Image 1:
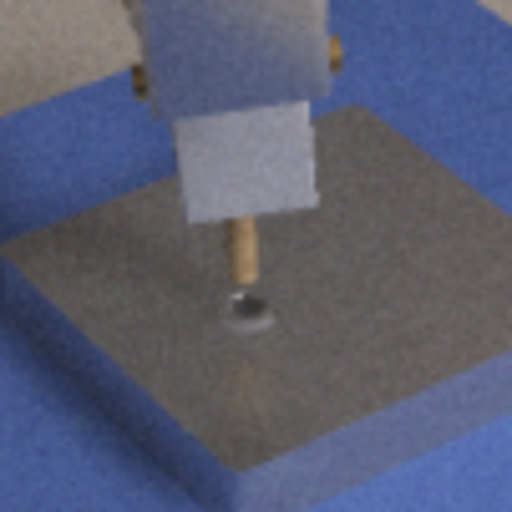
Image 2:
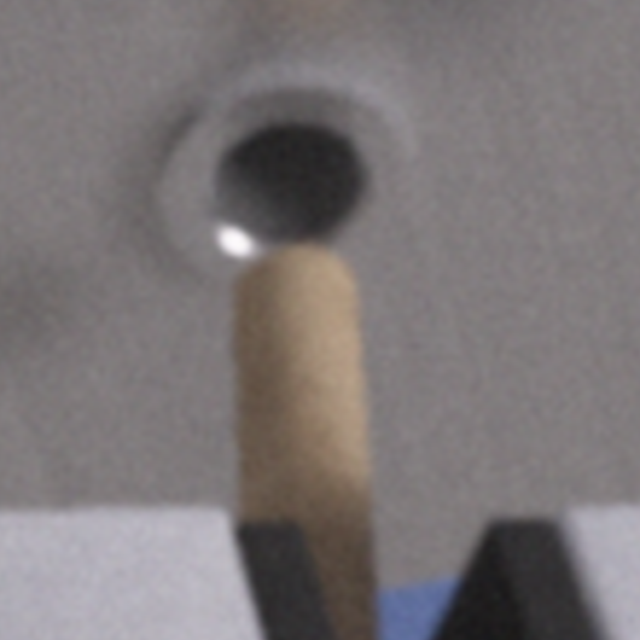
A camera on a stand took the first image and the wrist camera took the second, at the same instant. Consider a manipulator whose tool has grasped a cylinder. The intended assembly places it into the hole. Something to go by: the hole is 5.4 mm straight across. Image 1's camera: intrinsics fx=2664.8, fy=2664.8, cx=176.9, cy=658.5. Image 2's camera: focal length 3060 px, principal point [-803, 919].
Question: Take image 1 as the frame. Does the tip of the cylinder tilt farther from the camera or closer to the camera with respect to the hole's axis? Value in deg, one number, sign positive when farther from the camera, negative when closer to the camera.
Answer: 2

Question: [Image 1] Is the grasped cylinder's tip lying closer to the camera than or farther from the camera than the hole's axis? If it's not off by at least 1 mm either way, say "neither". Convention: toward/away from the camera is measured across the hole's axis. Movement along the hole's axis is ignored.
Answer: neither
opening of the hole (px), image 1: [246, 304]
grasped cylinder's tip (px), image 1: [242, 275]
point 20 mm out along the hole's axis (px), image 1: [243, 187]
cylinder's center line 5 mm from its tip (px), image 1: [240, 246]
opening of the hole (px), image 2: [285, 190]
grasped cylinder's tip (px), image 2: [293, 294]
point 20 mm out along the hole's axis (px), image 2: [292, 554]
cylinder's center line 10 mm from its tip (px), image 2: [303, 485]
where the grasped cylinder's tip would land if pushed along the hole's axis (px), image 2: [291, 203]
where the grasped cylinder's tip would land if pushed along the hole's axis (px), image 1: [243, 306]

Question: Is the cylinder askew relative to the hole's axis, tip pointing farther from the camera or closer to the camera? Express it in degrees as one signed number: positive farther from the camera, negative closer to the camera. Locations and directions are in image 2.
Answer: -2

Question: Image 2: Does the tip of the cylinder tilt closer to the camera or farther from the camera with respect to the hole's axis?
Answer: closer

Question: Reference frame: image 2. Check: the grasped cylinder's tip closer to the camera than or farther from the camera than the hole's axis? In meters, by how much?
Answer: farther, 0.001 m

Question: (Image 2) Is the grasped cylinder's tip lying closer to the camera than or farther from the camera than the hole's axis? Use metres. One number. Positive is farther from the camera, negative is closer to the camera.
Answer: 0.001
